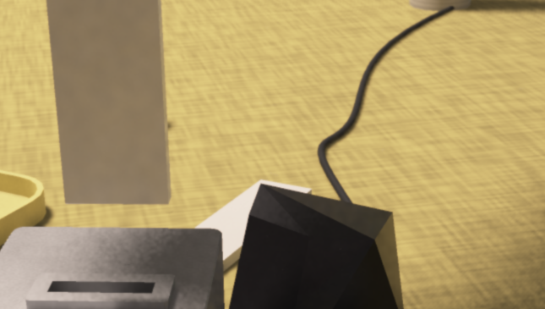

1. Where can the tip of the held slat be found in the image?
(118, 200)
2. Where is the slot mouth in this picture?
(101, 287)
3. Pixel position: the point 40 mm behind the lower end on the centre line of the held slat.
(106, 33)
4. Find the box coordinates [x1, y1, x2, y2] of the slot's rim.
[46, 280, 155, 293]
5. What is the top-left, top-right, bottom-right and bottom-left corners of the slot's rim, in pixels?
(52, 280), (155, 282), (151, 293), (46, 292)
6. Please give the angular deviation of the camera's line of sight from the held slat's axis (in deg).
67°
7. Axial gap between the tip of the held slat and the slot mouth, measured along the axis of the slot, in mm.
23.3 mm
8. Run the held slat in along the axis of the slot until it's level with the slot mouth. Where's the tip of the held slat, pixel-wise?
(124, 289)
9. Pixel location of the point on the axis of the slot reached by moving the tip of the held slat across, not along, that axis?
(94, 198)
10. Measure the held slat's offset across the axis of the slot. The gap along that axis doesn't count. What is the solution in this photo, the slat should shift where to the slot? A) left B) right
A
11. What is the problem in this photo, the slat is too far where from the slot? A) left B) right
B
